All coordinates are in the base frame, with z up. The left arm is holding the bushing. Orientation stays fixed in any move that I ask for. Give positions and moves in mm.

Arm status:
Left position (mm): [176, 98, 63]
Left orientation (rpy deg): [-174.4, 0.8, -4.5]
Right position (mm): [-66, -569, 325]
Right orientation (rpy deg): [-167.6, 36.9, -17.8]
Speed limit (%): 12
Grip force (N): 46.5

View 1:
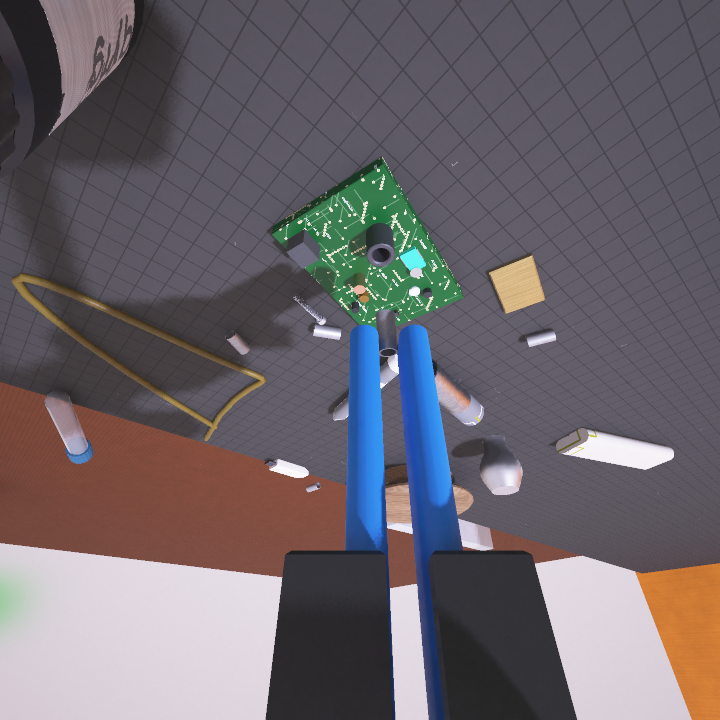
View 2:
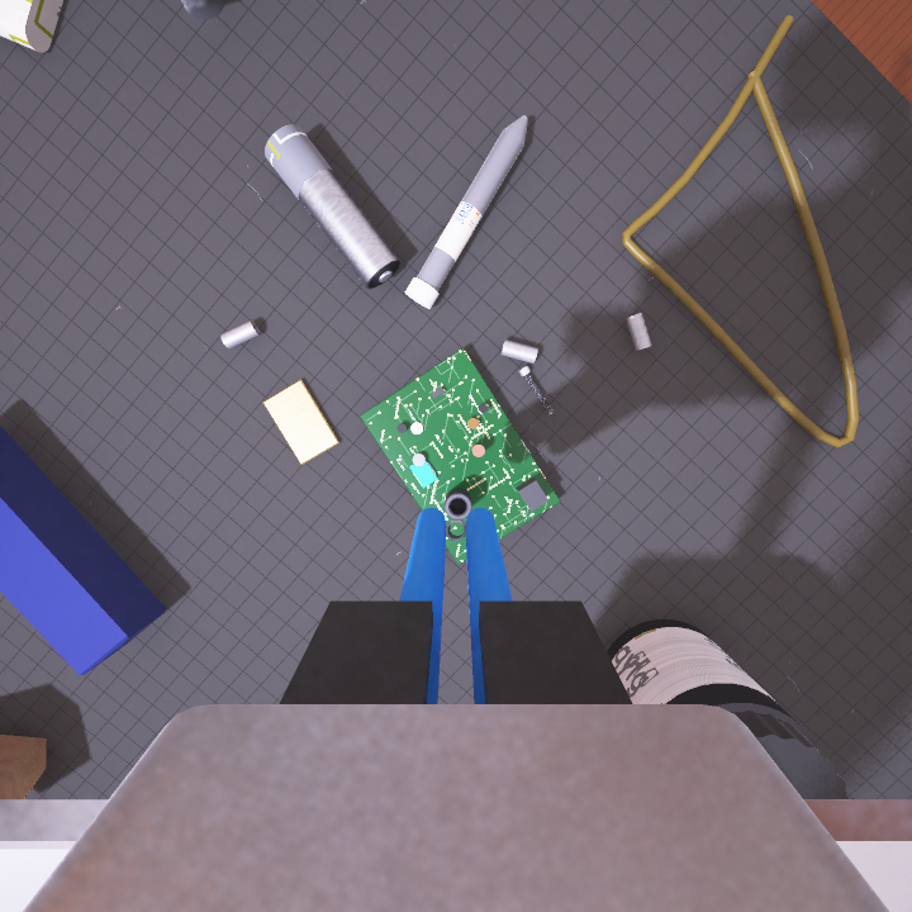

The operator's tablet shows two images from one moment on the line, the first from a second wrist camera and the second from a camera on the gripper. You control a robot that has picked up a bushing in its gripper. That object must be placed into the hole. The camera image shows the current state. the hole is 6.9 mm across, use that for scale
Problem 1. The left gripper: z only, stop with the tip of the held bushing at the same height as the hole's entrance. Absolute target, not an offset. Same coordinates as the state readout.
[176, 98, 31]
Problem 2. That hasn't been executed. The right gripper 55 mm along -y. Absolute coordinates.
[-66, -624, 325]
